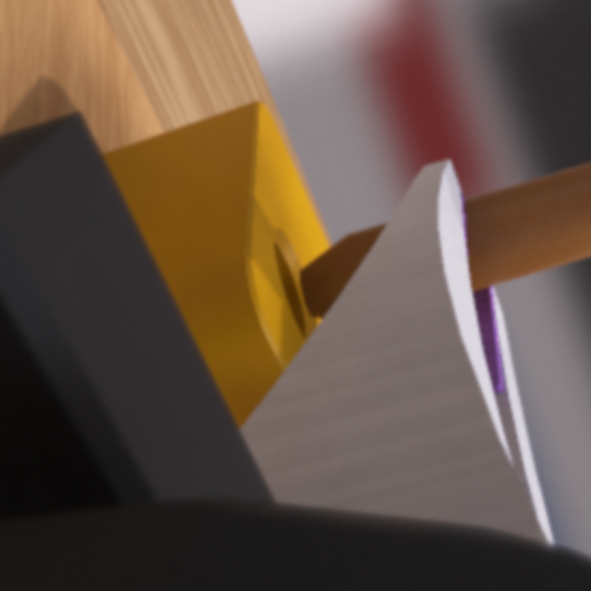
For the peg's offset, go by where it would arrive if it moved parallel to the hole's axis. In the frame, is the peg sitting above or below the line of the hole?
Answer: Below

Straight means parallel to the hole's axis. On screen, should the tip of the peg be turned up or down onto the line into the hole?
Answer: down

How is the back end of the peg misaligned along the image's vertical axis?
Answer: Tilted down
